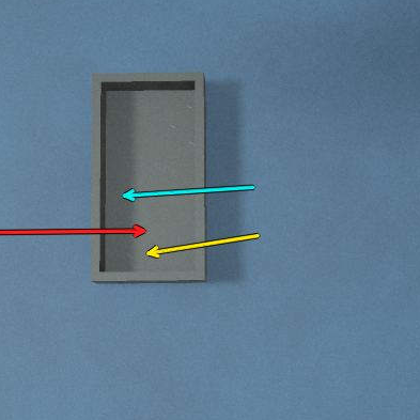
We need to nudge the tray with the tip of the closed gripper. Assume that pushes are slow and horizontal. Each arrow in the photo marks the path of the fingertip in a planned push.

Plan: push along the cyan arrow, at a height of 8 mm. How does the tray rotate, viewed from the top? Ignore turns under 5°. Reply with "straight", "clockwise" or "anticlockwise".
clockwise
